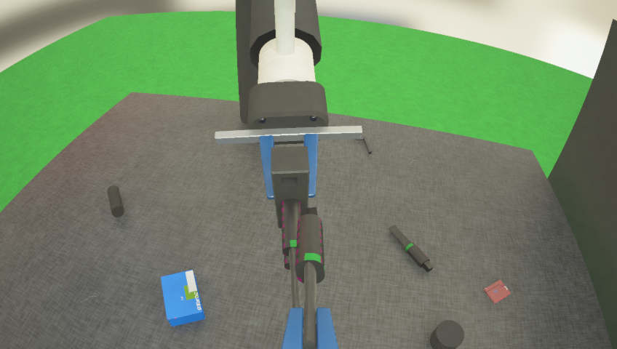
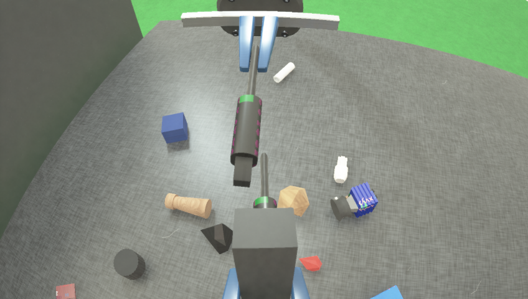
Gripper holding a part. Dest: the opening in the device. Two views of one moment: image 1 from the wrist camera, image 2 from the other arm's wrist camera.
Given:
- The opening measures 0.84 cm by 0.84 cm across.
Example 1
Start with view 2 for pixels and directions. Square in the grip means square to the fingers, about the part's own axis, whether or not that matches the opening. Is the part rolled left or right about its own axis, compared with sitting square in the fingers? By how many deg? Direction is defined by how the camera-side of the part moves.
7° right
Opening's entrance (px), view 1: (289, 181)
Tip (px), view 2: (241, 183)
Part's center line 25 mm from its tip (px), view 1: (310, 245)
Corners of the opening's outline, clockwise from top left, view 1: (281, 177), (297, 177), (297, 185), (282, 186)
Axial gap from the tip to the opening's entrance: 0.0205 m
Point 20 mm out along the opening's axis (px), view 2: (264, 185)
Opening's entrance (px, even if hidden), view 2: (265, 222)
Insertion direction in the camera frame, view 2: [0.01, 0.60, -0.80]
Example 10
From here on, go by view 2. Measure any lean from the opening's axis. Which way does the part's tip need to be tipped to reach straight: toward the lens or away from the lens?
Toward the lens, by 25°.
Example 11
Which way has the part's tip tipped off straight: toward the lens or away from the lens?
Away from the lens, by 25°.
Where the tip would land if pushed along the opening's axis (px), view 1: (307, 180)
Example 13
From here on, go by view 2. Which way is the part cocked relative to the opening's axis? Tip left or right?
Left
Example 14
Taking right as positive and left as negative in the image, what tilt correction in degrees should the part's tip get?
3°
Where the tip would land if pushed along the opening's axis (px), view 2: (239, 221)
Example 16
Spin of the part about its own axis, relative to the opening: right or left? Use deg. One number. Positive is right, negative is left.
7
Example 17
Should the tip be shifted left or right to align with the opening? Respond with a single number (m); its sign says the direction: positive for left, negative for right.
-0.0099
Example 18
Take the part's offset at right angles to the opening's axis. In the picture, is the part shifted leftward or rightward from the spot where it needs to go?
It's shifted leftward.
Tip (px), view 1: (310, 213)
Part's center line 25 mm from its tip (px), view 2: (246, 133)
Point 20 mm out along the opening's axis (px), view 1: (291, 213)
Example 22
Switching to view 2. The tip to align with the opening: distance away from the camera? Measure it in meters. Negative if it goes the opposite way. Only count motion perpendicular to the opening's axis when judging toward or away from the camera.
0.0002
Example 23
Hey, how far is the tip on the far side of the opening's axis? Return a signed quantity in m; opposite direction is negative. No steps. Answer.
-0.0002
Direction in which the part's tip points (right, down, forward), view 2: [-0.06, 0.88, -0.47]
